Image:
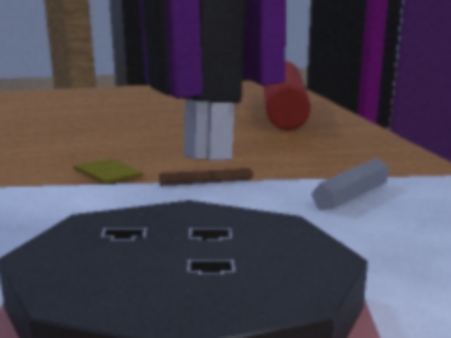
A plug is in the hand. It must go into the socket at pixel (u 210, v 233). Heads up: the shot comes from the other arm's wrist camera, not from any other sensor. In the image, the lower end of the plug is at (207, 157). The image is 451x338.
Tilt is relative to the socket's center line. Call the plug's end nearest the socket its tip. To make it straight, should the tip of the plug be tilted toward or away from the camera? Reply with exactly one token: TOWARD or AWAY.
AWAY
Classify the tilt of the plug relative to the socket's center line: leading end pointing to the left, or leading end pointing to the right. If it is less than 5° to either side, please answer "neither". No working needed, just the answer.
neither
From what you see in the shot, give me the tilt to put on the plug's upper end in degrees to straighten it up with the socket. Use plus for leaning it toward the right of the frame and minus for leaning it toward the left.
-3°
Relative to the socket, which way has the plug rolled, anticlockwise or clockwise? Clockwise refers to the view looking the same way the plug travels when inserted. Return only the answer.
Anticlockwise
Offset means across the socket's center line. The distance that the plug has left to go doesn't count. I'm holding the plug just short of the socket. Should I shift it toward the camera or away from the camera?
I should shift it away from the camera.
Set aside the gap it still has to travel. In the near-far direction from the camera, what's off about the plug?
It's too near the camera.
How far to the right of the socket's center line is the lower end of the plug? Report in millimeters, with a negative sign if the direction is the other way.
-0.4
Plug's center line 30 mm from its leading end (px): (211, 40)
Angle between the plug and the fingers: 13°
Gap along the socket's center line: 32.2 mm
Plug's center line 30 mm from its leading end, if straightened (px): (205, 41)
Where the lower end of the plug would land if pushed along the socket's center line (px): (209, 265)
